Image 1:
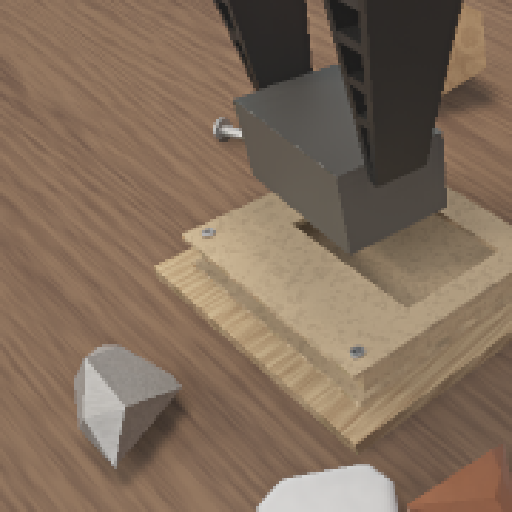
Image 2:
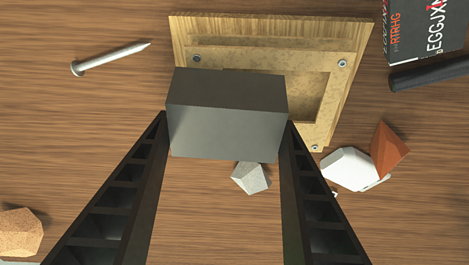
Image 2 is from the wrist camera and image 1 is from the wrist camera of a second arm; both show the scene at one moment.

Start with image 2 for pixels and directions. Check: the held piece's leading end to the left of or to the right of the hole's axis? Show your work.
Leading end at (228, 98), hole at (272, 98)
Gap along the axis ≈ 3.6 mm
Pushed straight in, it lands at (228, 94)
Its miss has a component of 44.0 px left
Scale that way ≈ 1.9 px/mm
Offset = 44.0 / 1.9 = 23.2 mm
Answer: Left
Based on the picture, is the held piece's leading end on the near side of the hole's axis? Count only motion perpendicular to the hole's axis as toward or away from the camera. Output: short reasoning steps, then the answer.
Image 2: leading end at (228, 98), hole at (272, 98)
Image 1: leading end at (349, 192), hole at (395, 237)
Let g be the gap along the axis, d the offset away from image 2's camera, and s the offset to the right in image 2
s ≈ -23.1 mm
In image 2 it looks -1.7 mm out along the axis: 0.66 g + 0.75 d + 0.08 s = -1.7
In image 1 it looks 15.0 mm out along the axis: 0.79 g - 0.39 d - 0.48 s = 15.0
Solving: g = 3.5 mm, d = -2.9 mm
Answer: Yes
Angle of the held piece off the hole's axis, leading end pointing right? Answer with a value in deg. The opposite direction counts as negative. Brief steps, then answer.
Leading end at (228, 98)
20 mm back along its center line: (226, 126)
If it were straight, that would be at (226, 126)
The difference has a component of 0.0 px right
At about 2.11 px/mm, that's 0.0 / 2.11 = 0.0 mm
Its tail end leans asin(0.0 / 20) = 0° that way
Answer: 0
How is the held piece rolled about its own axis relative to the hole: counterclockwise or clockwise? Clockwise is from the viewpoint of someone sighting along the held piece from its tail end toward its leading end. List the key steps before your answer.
Across its leading end, its midline runs from (177, 94) to (277, 102)
Matched to the hole, that would run from (178, 96) to (278, 100)
So it's rolled about 3° clockwise
Answer: Clockwise
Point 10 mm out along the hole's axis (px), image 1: (392, 209)
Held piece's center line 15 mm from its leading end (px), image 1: (342, 149)
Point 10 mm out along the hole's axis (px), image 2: (273, 111)
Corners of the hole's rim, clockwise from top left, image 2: (222, 68), (330, 71), (315, 123), (222, 120)
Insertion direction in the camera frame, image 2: [0.04, -0.73, 0.68]
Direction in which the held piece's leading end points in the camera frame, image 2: [0.04, -0.73, 0.68]
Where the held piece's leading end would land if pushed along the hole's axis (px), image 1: (350, 201)
